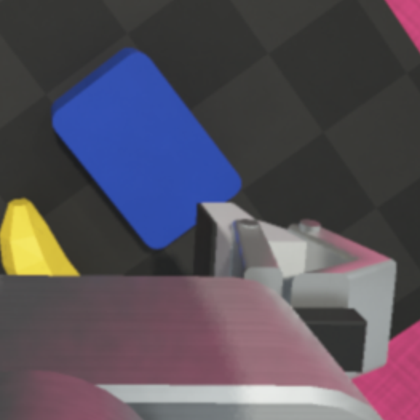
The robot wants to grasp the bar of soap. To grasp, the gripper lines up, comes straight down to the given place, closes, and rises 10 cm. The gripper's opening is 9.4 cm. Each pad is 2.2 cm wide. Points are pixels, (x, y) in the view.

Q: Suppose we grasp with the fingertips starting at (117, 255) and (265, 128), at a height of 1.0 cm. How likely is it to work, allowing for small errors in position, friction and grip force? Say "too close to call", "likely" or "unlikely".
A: likely
